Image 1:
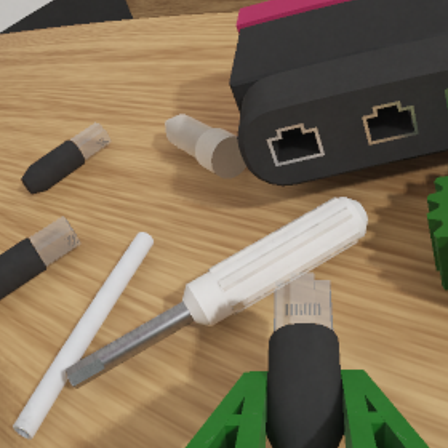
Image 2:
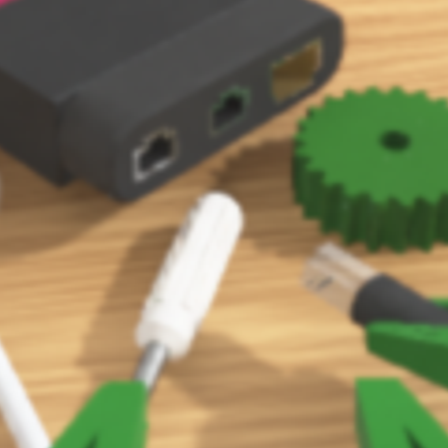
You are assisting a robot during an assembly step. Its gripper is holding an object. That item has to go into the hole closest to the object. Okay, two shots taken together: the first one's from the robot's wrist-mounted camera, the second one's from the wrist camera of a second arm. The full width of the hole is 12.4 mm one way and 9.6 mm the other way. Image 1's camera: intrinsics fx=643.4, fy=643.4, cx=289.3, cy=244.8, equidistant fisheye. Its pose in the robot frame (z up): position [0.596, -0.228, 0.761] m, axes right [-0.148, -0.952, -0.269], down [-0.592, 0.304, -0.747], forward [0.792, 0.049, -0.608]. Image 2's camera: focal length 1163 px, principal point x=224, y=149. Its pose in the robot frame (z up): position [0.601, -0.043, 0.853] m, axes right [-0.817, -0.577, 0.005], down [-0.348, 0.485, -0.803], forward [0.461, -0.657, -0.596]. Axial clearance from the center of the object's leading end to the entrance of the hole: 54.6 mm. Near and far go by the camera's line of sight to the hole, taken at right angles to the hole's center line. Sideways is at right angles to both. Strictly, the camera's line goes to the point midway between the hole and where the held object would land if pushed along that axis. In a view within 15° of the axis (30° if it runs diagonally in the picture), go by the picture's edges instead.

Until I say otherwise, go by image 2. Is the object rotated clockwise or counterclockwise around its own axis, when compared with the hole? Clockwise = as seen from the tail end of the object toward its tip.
clockwise

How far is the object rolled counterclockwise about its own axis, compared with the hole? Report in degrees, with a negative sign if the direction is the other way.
-14

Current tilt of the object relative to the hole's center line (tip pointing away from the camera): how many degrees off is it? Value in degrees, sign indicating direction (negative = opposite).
0

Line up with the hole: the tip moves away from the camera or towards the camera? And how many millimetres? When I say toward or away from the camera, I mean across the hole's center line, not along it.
towards, 2.9 mm

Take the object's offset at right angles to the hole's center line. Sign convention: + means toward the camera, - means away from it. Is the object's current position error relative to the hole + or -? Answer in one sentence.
The error is -.

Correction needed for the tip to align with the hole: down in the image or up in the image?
up

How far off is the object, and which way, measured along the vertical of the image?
2.2 mm toward the bottom

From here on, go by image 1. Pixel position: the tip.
x=302, y=291

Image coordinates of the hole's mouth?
x=295, y=147

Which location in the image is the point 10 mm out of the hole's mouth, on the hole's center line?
x=296, y=166

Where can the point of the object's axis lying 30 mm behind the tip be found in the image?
x=304, y=403

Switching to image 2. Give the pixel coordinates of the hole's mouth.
x=156, y=154

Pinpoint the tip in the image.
x=317, y=265

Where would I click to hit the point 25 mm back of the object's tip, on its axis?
x=403, y=318

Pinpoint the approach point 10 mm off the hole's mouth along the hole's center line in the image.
x=183, y=171

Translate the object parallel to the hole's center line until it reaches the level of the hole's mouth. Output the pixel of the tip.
x=157, y=165

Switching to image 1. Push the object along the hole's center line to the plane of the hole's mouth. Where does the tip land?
x=300, y=157
